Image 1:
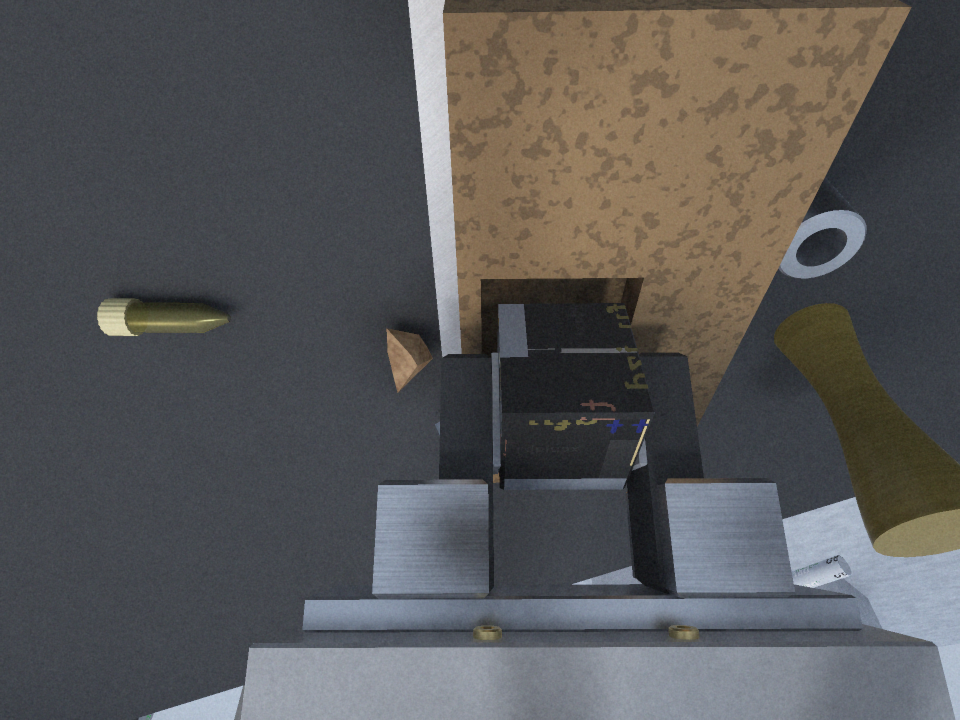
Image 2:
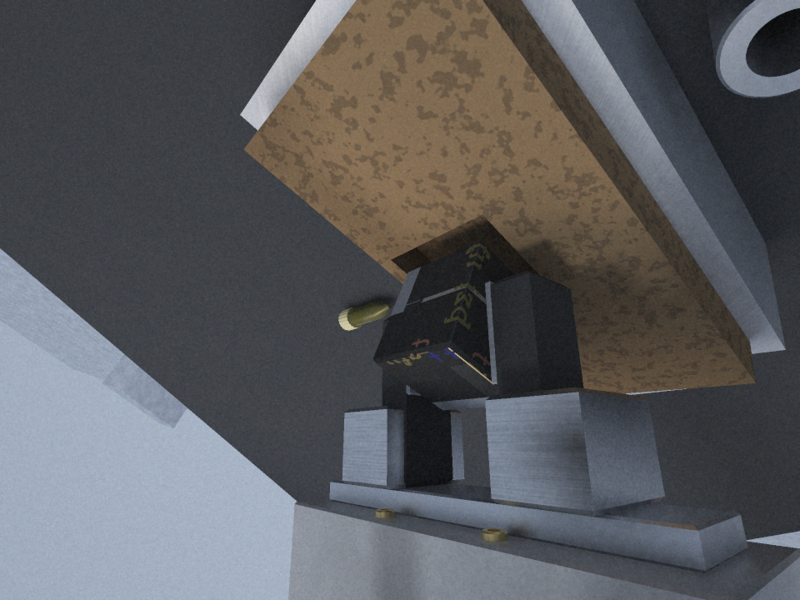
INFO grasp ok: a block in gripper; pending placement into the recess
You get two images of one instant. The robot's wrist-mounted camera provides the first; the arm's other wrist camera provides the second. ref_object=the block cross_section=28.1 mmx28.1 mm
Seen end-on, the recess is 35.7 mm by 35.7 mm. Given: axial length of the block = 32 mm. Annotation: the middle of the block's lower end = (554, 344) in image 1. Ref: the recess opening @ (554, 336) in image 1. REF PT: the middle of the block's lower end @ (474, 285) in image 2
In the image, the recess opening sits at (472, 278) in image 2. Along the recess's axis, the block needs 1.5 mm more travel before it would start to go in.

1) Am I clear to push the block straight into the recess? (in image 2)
Yes. It's lined up and straight, so slide it straight in.
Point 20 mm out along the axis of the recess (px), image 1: (563, 401)
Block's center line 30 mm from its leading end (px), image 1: (569, 449)
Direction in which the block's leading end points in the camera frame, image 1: [0.00, -0.74, 0.67]
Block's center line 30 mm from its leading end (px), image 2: (447, 376)
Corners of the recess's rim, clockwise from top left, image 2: (390, 259), (482, 214), (562, 299), (465, 324)
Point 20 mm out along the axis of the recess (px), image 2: (455, 335)
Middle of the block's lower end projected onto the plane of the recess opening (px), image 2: (475, 281)
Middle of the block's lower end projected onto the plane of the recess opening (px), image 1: (554, 339)
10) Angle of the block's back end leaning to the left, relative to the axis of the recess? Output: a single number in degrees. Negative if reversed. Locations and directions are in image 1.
0
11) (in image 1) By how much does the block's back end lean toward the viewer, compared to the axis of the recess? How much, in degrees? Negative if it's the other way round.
0
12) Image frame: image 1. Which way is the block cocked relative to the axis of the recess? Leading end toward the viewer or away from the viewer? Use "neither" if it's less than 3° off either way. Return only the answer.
neither
